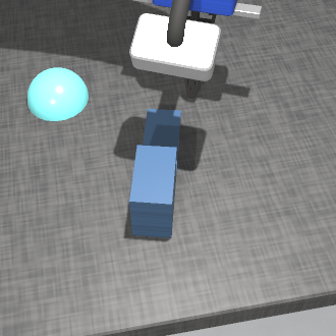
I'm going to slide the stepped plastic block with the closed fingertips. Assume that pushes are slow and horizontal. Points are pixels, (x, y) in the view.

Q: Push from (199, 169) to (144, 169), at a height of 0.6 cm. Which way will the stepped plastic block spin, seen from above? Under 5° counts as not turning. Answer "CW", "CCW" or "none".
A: CCW
